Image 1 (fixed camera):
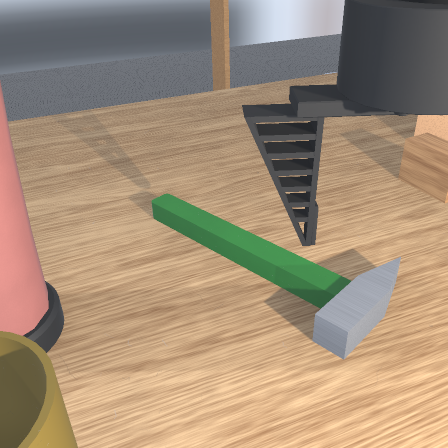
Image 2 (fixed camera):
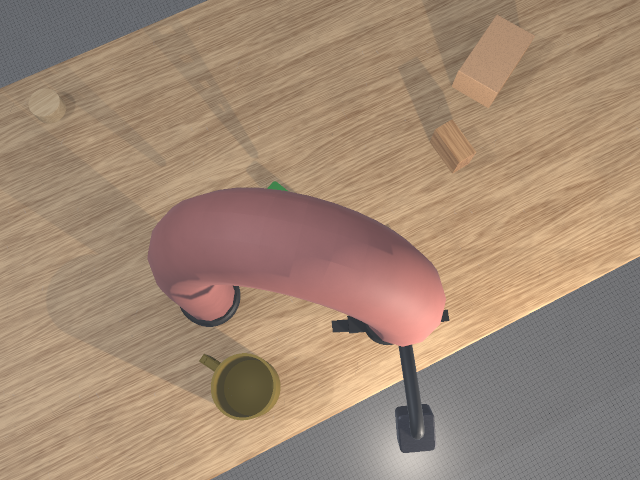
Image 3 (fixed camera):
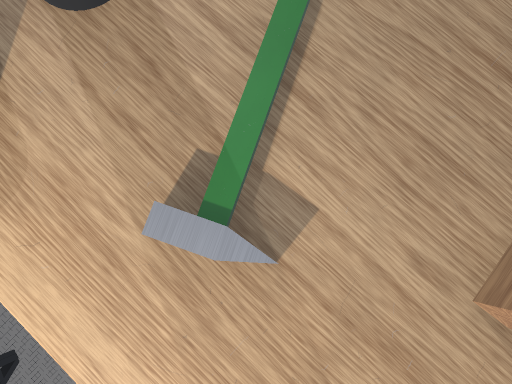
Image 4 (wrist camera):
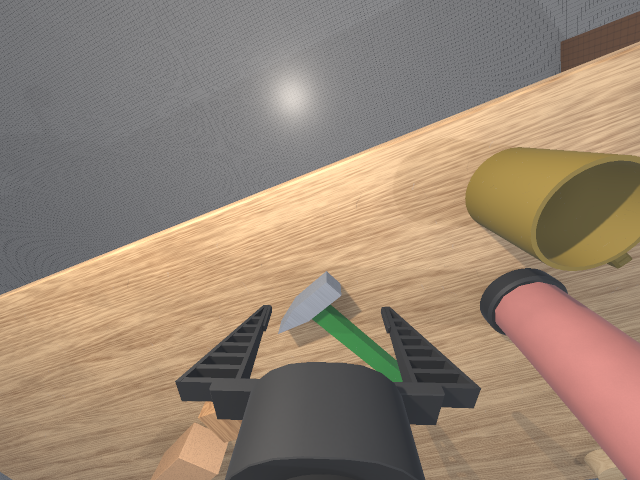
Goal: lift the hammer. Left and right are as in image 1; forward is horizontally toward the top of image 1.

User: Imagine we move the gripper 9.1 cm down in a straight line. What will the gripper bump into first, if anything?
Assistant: Nothing
